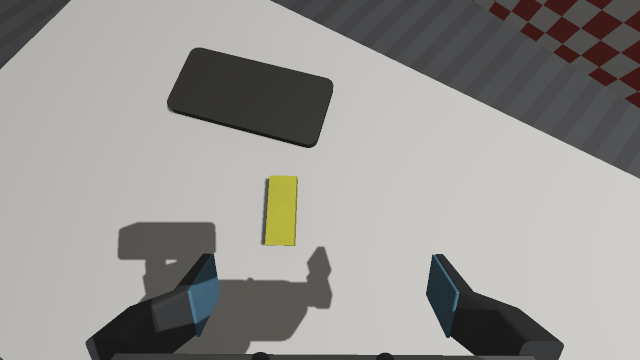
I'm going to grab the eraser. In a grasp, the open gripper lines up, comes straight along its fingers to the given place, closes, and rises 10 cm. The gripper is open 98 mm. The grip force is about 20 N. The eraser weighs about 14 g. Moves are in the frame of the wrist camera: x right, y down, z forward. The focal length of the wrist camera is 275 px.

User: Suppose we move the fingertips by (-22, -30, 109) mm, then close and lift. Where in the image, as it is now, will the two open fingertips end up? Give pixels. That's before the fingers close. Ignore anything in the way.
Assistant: (239, 195) and (353, 195)

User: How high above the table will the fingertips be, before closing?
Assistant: 11 mm

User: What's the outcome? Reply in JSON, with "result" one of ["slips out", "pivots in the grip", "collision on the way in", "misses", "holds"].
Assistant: {"result": "holds"}

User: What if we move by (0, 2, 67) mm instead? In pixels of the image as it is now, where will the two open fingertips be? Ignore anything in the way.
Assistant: (252, 244) and (391, 244)

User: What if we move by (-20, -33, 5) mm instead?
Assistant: (178, 201) and (382, 201)

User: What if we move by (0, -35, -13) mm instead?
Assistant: (206, 201) and (440, 201)

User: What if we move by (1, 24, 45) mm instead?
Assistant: (245, 288) and (401, 289)
